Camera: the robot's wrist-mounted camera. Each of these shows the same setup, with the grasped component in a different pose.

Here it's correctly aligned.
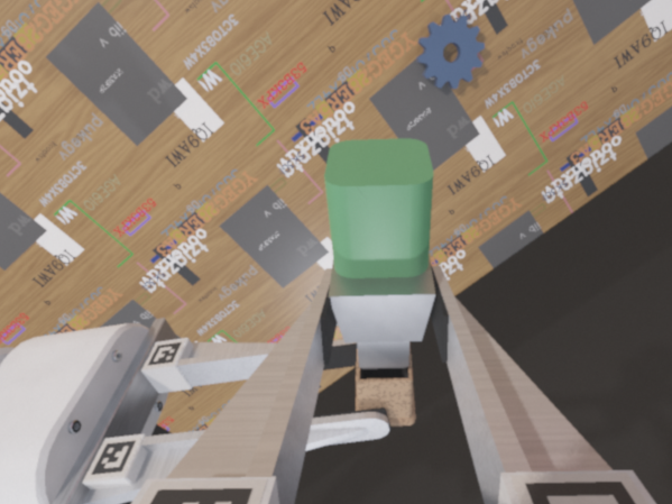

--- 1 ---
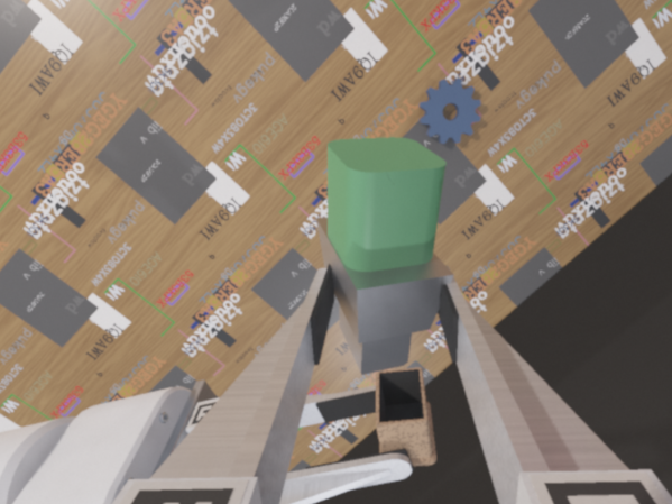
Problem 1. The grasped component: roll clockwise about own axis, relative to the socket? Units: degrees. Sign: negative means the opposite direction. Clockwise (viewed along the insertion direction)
-20.6
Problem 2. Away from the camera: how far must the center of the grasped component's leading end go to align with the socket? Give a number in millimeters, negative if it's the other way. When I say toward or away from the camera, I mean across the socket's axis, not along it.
3.8
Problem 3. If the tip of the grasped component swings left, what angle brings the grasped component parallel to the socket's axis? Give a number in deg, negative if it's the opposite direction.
-11.3
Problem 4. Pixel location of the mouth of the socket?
(400, 394)
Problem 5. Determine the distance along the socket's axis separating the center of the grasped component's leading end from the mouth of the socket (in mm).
29.7 mm

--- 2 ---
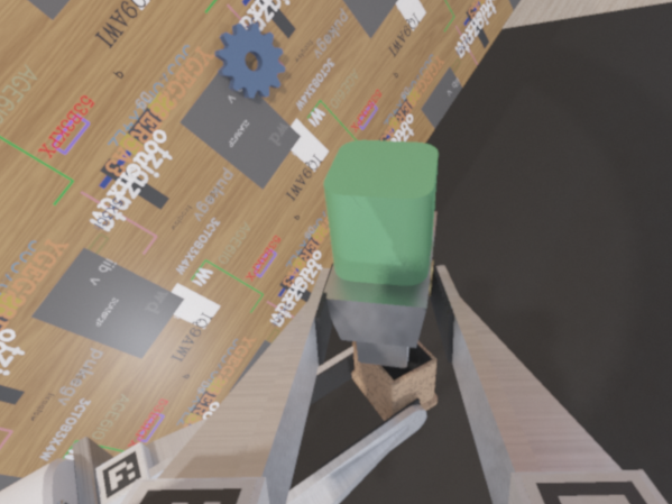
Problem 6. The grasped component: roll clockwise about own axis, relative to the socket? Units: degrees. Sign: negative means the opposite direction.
42.1
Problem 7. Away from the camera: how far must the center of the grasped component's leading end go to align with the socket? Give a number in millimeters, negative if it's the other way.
-0.6
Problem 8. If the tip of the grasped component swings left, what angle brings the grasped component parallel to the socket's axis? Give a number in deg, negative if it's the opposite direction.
0.3
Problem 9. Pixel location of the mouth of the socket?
(393, 347)
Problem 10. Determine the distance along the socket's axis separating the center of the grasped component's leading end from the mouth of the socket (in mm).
3.3 mm

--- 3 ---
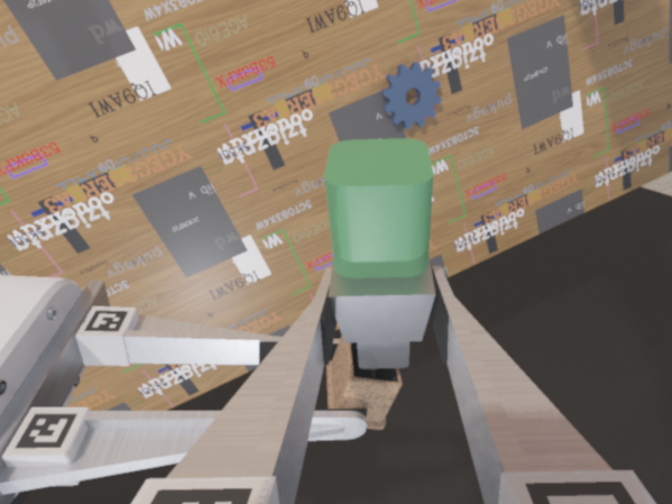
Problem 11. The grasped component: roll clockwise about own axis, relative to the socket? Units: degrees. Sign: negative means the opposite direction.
6.6
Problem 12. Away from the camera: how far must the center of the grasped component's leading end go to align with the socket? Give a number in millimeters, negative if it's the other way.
3.1
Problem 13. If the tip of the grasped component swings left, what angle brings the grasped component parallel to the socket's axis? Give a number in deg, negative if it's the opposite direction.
17.5
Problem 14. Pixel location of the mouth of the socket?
(372, 353)
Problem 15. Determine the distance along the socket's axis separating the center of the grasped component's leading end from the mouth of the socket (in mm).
9.3 mm

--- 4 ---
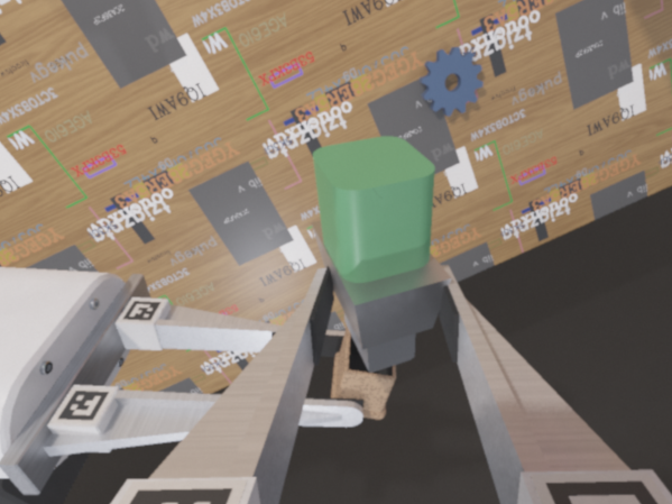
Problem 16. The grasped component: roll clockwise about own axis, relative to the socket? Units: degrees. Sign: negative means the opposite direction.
-21.5
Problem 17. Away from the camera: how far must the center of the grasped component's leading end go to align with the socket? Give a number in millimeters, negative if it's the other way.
9.4
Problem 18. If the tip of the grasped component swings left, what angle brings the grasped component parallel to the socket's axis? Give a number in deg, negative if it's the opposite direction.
14.3
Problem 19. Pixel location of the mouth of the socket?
(371, 347)
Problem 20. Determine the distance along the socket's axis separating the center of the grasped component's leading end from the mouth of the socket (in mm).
12.8 mm

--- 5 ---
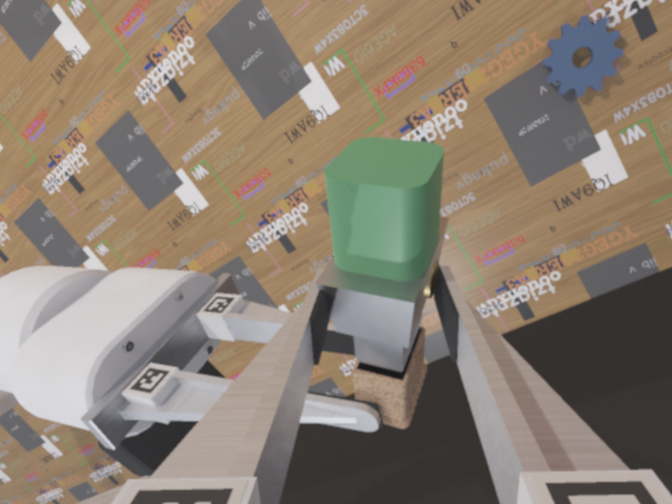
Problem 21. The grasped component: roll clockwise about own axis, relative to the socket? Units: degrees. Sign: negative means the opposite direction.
0.0
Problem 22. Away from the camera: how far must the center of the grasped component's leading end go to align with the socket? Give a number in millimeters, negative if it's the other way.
0.0
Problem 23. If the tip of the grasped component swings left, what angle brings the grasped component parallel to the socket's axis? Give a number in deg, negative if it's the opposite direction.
0.3
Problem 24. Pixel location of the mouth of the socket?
(390, 347)
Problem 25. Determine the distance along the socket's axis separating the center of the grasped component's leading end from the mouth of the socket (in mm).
2.3 mm

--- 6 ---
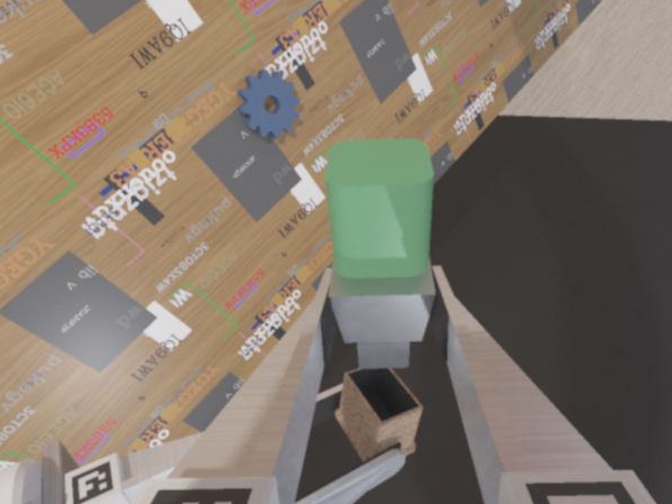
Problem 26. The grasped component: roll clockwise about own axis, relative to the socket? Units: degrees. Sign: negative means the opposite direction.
31.0
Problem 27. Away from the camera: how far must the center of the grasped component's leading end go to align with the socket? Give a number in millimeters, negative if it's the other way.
-0.1
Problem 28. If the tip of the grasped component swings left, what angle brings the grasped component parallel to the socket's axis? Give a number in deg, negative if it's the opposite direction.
8.5
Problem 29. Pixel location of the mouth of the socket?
(382, 389)
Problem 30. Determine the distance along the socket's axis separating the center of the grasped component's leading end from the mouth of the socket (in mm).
22.7 mm

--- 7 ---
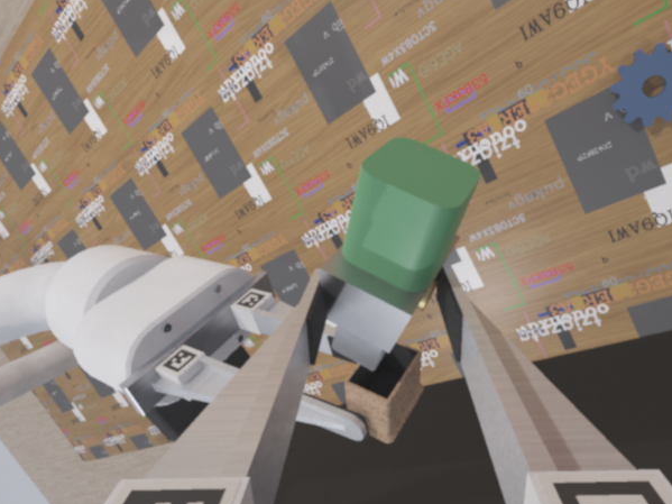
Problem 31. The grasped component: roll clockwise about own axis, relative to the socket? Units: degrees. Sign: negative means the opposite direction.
-4.4
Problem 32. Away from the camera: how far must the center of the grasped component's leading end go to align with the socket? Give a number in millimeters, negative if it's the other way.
0.9
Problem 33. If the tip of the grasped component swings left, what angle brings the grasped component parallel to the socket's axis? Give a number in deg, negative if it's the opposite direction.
-14.3
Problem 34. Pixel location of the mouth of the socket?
(384, 366)
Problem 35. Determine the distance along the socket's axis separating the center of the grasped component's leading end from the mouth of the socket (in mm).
16.4 mm
